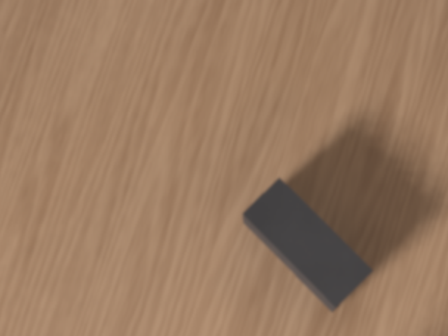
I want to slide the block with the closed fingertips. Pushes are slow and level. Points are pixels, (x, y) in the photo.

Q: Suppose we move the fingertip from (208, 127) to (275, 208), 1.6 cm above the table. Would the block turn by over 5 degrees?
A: No
